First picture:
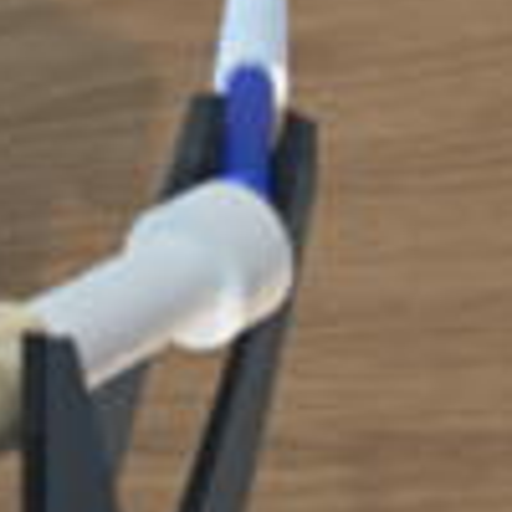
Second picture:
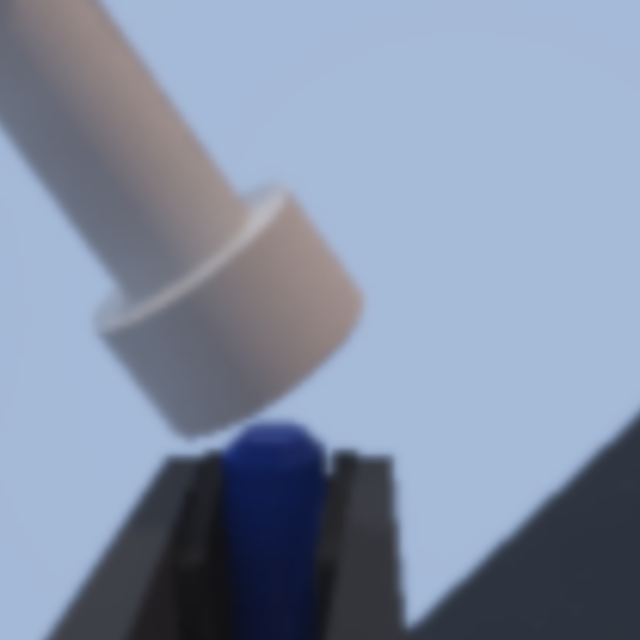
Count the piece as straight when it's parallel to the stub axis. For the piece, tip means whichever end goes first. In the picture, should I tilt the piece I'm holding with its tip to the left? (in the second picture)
Yes
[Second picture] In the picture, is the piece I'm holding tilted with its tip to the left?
No
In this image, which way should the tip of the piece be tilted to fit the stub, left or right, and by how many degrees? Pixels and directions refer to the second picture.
Left, 32.9 degrees
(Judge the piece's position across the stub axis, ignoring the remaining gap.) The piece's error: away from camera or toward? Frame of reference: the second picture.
Toward the camera.
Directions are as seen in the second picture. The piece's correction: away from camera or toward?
Away from the camera.
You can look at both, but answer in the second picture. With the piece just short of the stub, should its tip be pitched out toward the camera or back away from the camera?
Out toward the camera
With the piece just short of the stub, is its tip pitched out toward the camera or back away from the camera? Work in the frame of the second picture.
Back away from the camera
